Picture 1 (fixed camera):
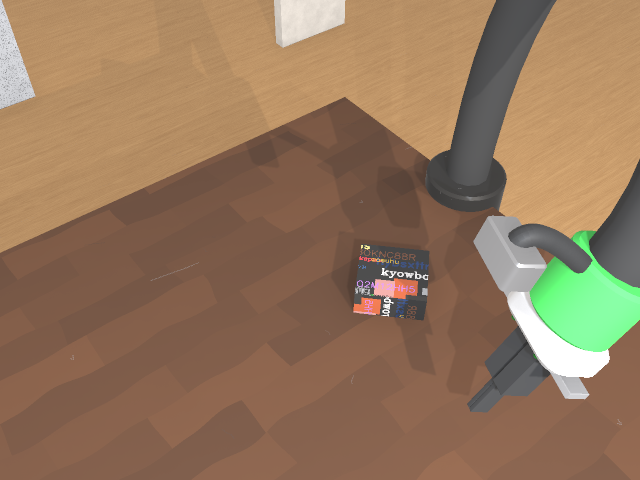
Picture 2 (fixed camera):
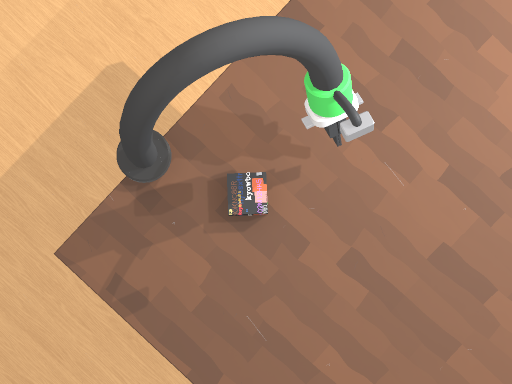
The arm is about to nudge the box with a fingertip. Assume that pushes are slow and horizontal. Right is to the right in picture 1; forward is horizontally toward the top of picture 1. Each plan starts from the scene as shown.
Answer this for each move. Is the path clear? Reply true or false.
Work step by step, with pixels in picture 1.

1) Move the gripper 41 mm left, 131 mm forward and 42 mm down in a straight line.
Path of the gripper's tip: (476, 408) to (406, 309)
Height above the table: 48 mm to 6 mm
After 127 mm, a finger hits the box at (426, 301).
Answer: false

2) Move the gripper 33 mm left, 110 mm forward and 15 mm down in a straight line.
Path of the gripper's tip: (476, 408) to (419, 308)
Height above the table: 48 mm to 33 mm
Nothing is in the way.
Answer: true
